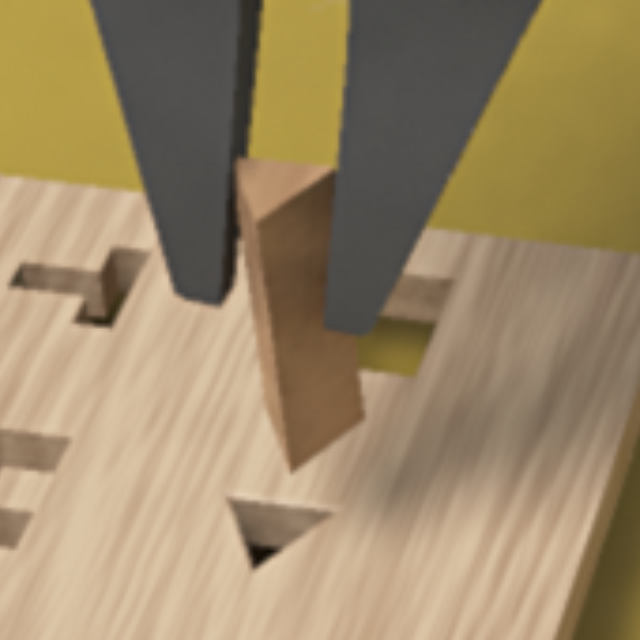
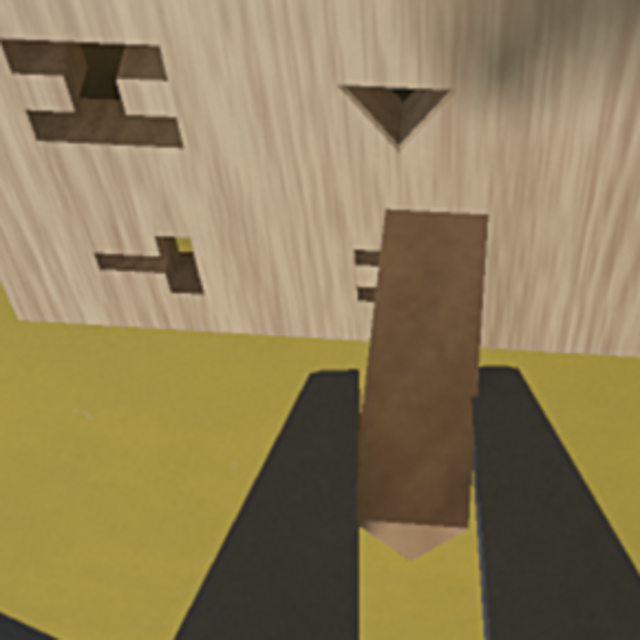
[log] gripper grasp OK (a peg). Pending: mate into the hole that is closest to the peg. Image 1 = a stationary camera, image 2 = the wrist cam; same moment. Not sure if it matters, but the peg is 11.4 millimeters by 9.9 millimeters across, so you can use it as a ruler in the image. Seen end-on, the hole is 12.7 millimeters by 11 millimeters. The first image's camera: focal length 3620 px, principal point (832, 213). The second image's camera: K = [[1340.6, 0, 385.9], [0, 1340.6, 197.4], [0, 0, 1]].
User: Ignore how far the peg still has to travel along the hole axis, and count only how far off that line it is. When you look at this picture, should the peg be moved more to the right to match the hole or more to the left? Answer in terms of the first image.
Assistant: left

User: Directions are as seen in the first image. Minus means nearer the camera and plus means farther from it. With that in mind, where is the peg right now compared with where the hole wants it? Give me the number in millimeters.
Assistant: -3.3 mm
